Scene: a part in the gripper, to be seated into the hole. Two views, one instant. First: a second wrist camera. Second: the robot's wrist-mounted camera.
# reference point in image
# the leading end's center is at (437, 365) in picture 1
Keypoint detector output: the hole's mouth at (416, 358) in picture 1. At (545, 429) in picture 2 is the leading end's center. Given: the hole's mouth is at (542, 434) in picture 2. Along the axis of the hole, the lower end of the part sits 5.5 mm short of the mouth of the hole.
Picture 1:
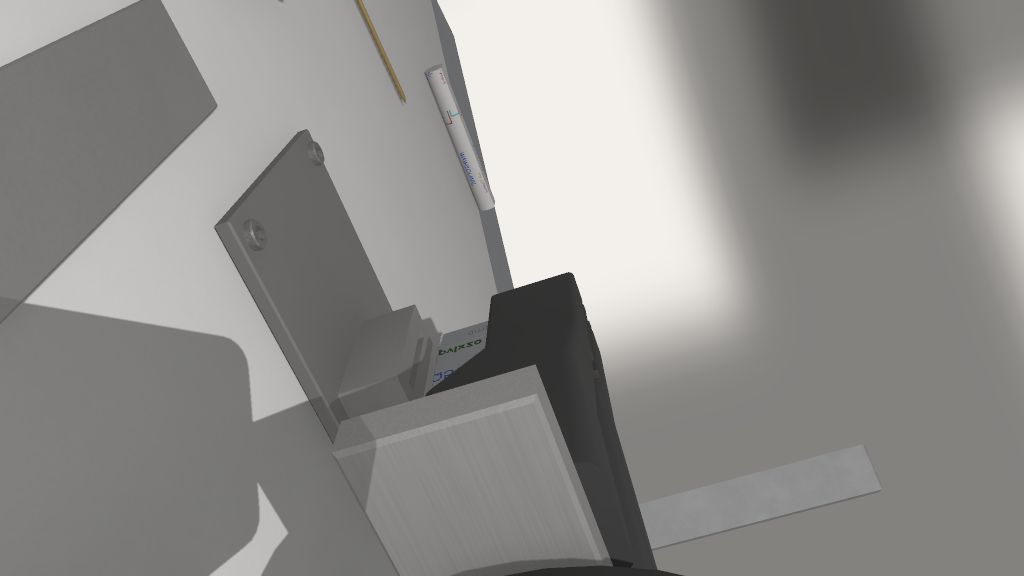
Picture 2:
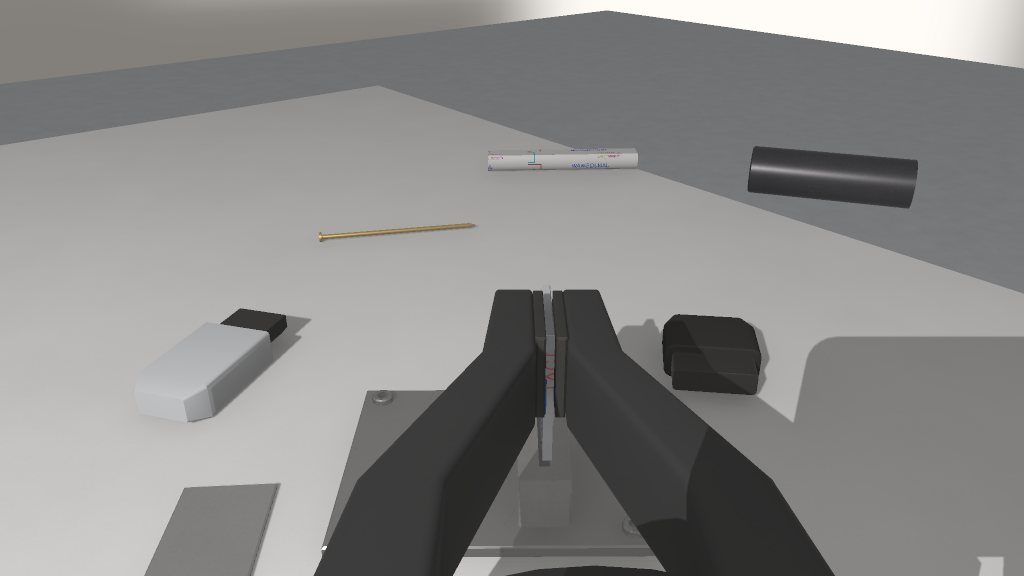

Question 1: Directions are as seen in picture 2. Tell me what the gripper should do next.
Shift the part 0.5 mm to the left and 5.4 mm further from the camera. Then guide it straight in.
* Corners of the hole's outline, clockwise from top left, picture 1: (420, 328), (423, 337), (413, 392), (408, 383)
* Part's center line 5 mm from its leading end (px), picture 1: (458, 359)
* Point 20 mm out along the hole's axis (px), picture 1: (497, 333)
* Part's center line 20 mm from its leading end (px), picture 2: (546, 355)
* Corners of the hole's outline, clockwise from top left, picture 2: (536, 406), (545, 406), (549, 466), (539, 466)
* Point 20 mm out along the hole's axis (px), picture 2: (543, 364)
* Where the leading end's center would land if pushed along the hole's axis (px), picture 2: (544, 448)
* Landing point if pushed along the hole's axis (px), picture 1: (414, 372)
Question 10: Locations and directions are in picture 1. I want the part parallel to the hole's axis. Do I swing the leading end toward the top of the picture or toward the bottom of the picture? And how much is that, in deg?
0°
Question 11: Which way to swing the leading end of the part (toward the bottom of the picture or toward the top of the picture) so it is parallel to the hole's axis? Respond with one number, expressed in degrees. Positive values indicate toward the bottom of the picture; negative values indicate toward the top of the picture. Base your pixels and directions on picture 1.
0
